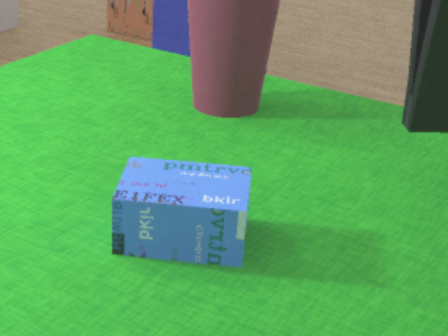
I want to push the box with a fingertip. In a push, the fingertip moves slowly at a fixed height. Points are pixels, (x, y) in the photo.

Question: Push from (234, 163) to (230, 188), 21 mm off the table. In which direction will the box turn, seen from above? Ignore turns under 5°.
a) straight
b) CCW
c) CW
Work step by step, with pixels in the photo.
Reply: In the photo, it goes mostly down.
The center of mass is at (183, 209). Projected to the push's height, it's at (184, 199).
The push's line passes right of the center of mass.
Pushing down, right of the center of mass, turns it clockwise.
Answer: c
